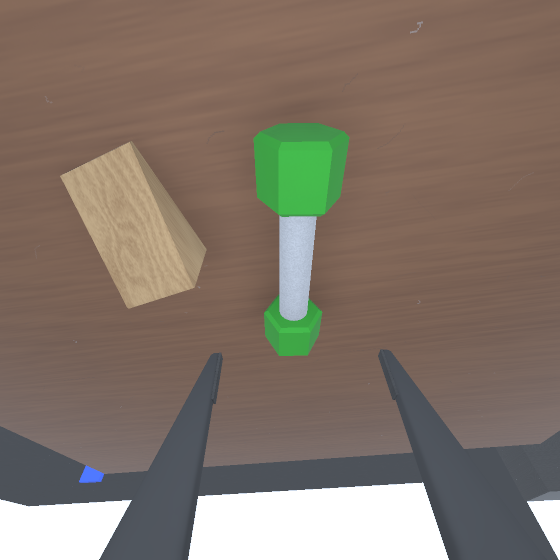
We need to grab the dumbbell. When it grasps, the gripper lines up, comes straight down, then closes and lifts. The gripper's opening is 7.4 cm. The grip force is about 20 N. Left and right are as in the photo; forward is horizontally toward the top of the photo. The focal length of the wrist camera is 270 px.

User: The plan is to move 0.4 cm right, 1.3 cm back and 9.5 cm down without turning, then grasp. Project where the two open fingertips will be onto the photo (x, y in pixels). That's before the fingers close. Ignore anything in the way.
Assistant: [247, 257] and [344, 255]

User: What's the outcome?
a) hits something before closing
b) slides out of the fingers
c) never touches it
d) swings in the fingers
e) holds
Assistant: e

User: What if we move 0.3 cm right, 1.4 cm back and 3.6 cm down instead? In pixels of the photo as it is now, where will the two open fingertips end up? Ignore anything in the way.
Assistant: [238, 316] and [360, 313]

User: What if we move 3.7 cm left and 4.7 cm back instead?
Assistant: [170, 401] and [296, 399]

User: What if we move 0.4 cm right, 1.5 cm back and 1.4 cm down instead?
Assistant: [236, 348] and [372, 346]

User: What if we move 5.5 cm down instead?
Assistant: [234, 277] and [352, 275]

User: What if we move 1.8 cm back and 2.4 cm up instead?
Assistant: [220, 425] and [384, 421]

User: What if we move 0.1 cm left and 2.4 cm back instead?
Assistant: [225, 380] and [365, 377]

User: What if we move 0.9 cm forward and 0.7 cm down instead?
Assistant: [221, 331] and [379, 328]
